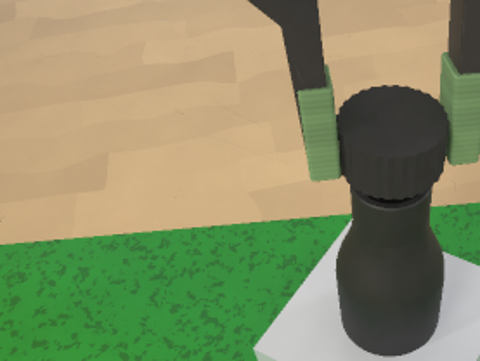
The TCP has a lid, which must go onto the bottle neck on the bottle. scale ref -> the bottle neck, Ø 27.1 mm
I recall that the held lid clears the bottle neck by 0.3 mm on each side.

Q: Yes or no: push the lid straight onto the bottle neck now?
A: Yes. It's lined up and straight, so push it straight on.
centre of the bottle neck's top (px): [391, 178]
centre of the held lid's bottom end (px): [391, 161]
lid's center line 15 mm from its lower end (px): [392, 122]
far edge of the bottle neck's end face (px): [391, 151]
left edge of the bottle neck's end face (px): [351, 178]
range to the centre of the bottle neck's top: 18.5 cm
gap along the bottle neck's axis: 7.4 mm
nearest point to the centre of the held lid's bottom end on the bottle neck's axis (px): [391, 161]
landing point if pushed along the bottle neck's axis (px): [391, 178]
